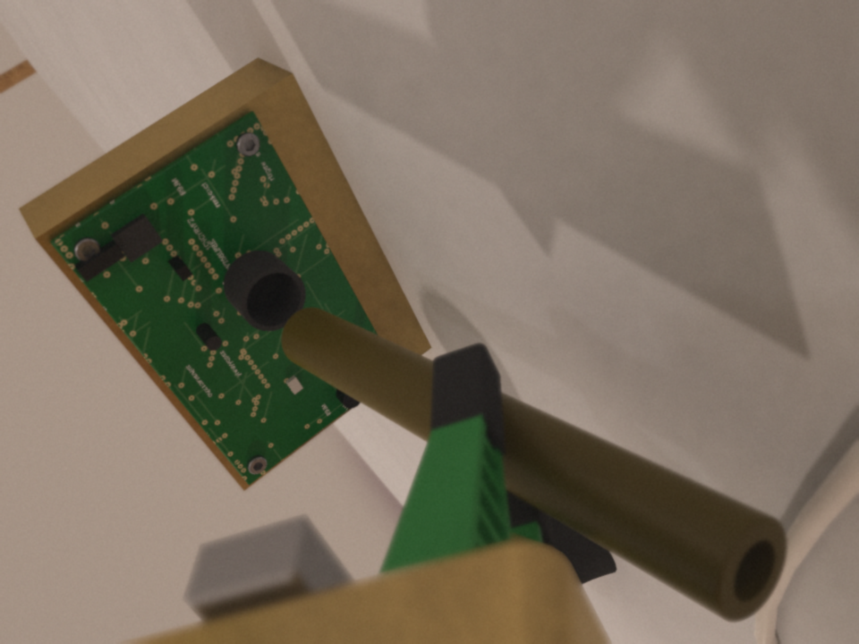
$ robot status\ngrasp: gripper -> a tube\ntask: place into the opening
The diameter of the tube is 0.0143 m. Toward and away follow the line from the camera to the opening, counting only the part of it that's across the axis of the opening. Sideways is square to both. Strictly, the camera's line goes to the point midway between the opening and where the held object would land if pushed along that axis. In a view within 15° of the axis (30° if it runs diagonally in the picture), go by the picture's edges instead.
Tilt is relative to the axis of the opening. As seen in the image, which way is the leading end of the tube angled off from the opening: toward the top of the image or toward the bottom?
bottom

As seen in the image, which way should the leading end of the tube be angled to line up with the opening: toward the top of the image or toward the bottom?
top

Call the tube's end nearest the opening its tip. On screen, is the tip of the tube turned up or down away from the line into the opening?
down

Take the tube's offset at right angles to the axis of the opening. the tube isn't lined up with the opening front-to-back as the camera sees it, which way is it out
back, away from the camera

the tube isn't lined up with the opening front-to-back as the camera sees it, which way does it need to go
forward, toward the camera

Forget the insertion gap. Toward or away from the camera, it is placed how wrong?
Too far away from the camera
